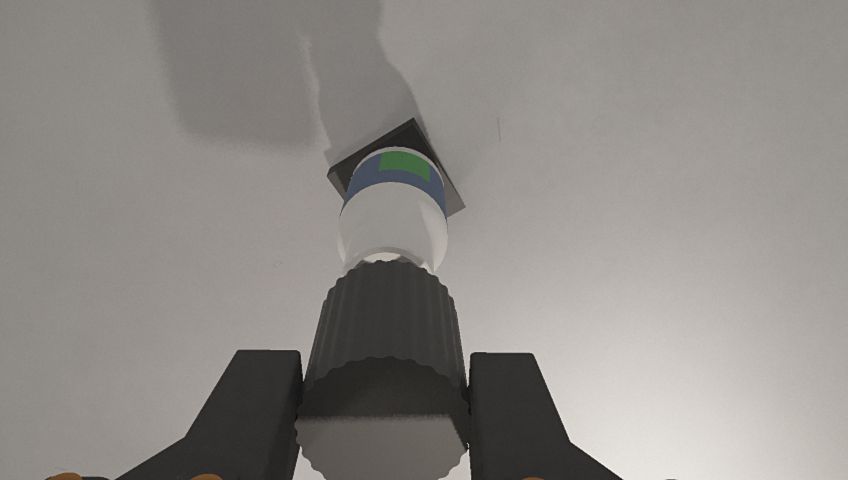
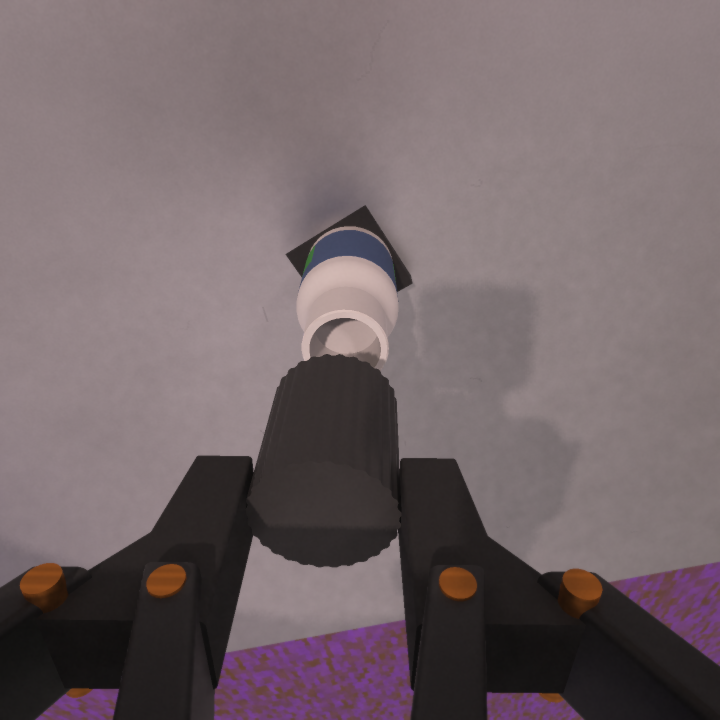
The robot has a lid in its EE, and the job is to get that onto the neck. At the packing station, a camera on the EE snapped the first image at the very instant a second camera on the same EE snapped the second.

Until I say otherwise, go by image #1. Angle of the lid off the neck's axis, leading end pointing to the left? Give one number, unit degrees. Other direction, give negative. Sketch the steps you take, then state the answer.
Leading end at [389, 320]
20 mm back along its center line: [386, 387]
If it were straight, that would be at [382, 392]
The difference has a component of 2.8 px to the right
At about 6.37 px/mm, that's 2.8 / 6.37 = 0.4 mm
Its back end leans asin(0.4 / 20) = 1° that way, so its leading end points to the left
So: 1
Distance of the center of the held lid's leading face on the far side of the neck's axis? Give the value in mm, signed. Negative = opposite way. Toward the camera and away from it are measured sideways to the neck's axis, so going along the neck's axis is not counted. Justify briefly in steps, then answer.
Image #1: leading end at [389, 320], neck at [387, 286]
Image #2: leading end at [335, 405], neck at [345, 350]
Let g be the gap along the axis, d the offset away from image #1's camera, and s the offset to the right in image #1
s ≈ 1.1 mm
In image #1 it looks 6.2 mm out along the axis: 0.52 g + 0.85 d - 0.01 s = 6.2
In image #2 it looks 11.5 mm out along the axis: 0.49 g - 0.87 d - 0.04 s = 11.5
Solving: g = 17.5 mm, d = -3.4 mm
So: -3.4
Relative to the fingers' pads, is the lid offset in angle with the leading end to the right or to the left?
left
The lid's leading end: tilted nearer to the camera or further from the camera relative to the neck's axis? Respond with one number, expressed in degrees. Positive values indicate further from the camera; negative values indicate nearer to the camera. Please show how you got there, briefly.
Leading end at [389, 320]
20 mm back along its center line: [386, 387]
If it were straight, that would be at [382, 392]
The difference has a component of 5.3 px nearer to the camera
At about 4.97 px/mm, that's 5.3 / 4.97 = 1.1 mm
Its back end leans asin(1.1 / 20) = 3° that way, so its leading end points further from the camera
So: 3
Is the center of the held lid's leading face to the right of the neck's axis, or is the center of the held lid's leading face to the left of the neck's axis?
right
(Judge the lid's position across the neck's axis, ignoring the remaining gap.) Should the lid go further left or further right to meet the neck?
left
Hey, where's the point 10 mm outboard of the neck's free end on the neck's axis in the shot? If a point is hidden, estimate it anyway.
[384, 313]
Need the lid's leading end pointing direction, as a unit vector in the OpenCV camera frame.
[-0.03, -0.41, 0.91]
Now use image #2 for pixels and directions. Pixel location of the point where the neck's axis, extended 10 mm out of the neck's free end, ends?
[343, 372]
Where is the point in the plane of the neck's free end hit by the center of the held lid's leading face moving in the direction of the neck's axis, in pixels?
[339, 362]
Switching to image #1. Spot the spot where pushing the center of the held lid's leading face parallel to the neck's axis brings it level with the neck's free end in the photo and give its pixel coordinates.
[393, 273]
